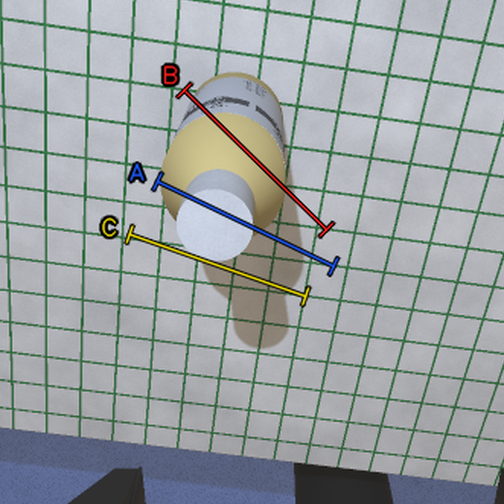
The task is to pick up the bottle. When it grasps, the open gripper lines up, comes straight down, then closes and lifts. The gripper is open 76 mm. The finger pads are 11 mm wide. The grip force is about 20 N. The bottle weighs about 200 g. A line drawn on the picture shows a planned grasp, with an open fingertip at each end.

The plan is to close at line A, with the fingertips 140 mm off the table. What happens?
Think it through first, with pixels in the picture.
Open fingertips: (157, 181) and (333, 266)
Way in: clear.
The fingers overlap it by 17 mm from their tips.
Width at the pads: 29 mm
Once gripped, the pads press on it head-on.
Weight: about 200 g
Center of mass: (228, 155), 1 mm horizontally from the middle of where it's gripped
The pads can hold that.
Answer: It's held firmly, and lifts cleanly.
